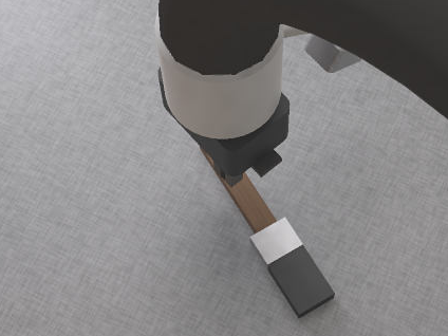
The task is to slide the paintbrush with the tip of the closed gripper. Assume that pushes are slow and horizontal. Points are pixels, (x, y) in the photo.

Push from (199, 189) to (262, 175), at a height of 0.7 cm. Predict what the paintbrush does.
It slides, and turns clockwise by about 25° (seen from above).
